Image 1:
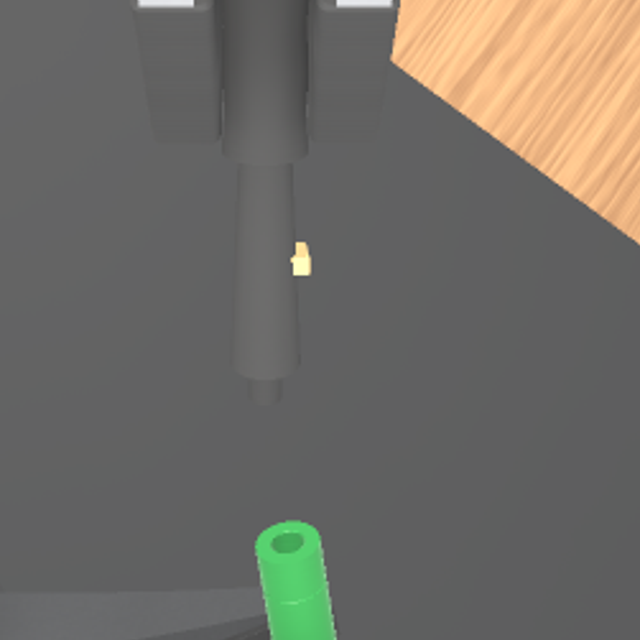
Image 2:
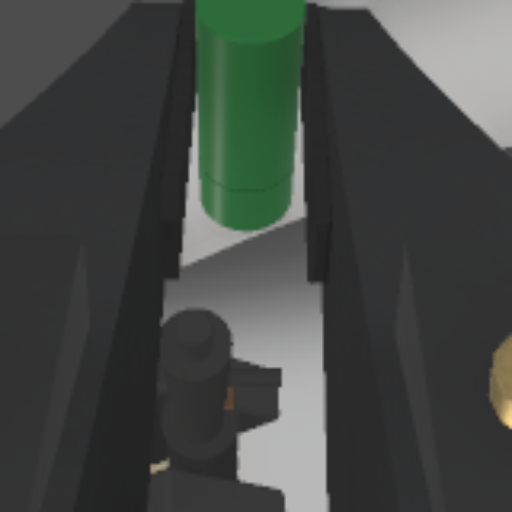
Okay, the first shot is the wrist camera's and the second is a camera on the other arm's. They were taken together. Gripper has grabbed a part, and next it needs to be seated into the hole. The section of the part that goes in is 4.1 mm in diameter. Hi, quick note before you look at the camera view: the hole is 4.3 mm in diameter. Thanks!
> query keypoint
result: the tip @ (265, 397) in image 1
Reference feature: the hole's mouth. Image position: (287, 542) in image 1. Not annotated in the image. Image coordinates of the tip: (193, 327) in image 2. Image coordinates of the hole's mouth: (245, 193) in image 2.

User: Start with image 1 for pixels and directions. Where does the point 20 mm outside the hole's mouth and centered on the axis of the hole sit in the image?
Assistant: (265, 406)
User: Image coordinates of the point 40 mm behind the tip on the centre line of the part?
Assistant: (265, 78)
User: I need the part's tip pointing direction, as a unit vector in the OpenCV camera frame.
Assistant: [0.00, 0.96, 0.27]
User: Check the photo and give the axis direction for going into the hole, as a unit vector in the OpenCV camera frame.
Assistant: [0.15, 0.95, 0.28]
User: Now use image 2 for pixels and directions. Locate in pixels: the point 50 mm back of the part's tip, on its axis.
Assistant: (203, 461)
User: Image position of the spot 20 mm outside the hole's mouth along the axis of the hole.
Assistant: (242, 309)
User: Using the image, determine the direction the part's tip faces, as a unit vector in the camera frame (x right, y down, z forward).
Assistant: [0.02, -0.55, -0.84]
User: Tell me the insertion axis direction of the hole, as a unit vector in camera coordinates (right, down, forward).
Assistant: [0.02, -0.66, -0.75]
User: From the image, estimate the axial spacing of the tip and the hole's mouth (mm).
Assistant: 24.4 mm
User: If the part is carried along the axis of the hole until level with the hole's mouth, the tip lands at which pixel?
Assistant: (188, 189)
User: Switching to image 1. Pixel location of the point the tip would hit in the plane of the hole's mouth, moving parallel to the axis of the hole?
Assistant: (293, 568)
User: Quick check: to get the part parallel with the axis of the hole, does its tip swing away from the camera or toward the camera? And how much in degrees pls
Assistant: 0°
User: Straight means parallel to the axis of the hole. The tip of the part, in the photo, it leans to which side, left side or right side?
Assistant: left
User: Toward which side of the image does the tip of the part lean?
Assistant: Left
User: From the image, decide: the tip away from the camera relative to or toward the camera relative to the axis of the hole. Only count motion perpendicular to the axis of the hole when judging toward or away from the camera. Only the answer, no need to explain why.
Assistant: toward
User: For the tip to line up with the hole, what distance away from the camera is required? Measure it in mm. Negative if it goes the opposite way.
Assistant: +5.2
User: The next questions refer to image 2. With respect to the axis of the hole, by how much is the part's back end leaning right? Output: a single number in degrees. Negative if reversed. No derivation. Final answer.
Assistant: +1
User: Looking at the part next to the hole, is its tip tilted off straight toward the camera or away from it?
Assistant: Its tip is tilted off toward the camera.
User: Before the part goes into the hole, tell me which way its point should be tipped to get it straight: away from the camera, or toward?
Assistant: Away
